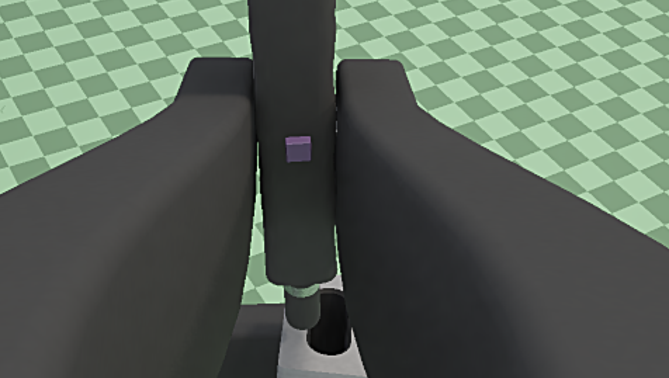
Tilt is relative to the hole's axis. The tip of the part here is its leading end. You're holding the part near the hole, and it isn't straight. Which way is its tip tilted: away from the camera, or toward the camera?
away

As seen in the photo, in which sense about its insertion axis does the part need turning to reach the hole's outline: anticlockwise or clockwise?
clockwise

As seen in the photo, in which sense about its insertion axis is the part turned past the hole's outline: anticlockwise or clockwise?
anticlockwise

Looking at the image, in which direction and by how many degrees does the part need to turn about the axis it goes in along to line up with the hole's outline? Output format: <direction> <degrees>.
clockwise 8.0

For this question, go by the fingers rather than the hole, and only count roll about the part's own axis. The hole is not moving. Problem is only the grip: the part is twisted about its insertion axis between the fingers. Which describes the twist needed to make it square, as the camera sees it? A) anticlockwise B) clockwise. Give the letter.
B

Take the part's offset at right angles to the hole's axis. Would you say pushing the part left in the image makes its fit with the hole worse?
Yes

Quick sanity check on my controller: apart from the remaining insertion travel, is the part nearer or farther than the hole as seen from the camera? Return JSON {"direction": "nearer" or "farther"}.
{"direction": "nearer"}

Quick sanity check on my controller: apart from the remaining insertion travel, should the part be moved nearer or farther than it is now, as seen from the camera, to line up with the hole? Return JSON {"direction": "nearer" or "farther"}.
{"direction": "farther"}

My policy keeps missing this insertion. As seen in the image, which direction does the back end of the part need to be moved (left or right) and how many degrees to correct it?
Right, 5.0 degrees

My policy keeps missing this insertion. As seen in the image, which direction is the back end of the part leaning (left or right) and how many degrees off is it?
Left, 5.0 degrees

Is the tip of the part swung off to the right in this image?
Yes.
